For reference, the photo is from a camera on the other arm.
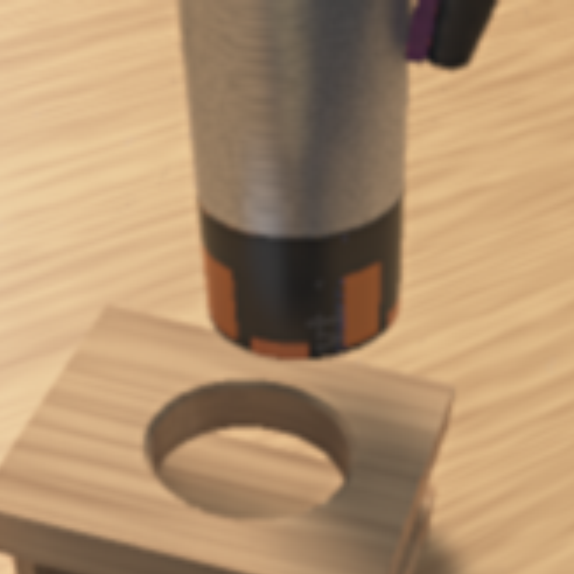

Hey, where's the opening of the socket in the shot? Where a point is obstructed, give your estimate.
(250, 446)

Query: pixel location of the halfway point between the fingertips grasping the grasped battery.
(284, 20)

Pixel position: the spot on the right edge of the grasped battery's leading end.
(400, 303)

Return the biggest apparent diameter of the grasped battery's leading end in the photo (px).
192

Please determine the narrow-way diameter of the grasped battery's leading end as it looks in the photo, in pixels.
109

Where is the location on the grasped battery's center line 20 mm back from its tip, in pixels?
(299, 151)

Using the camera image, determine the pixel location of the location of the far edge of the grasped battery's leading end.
(305, 253)

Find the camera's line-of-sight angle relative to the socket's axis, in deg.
51

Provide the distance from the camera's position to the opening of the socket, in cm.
17.2 cm

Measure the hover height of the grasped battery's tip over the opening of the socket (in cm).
1.10

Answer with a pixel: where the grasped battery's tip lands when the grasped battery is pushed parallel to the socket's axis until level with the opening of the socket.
(299, 377)

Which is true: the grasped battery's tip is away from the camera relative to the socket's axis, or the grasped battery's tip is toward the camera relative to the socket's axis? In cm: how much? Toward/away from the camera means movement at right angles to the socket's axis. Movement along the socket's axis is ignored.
1.55 cm away

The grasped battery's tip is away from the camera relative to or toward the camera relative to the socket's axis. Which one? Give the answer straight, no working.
away

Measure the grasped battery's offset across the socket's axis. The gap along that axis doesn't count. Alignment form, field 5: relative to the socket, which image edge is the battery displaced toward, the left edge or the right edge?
Right edge

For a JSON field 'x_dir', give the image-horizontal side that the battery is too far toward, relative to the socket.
right

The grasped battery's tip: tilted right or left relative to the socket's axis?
right

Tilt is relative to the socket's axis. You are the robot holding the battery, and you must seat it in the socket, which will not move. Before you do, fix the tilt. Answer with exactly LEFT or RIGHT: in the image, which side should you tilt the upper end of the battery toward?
RIGHT

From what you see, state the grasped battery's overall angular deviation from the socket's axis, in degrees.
5
